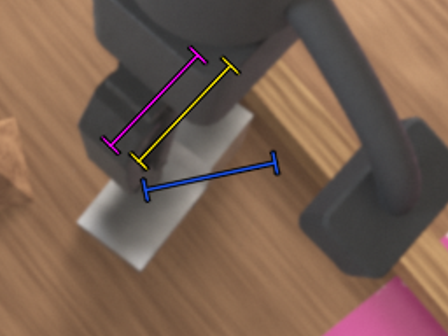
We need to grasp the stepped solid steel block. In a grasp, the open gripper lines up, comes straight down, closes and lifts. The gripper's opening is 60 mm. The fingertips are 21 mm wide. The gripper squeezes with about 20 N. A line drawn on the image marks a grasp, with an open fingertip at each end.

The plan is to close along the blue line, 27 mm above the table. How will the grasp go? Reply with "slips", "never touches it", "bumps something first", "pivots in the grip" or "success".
slips
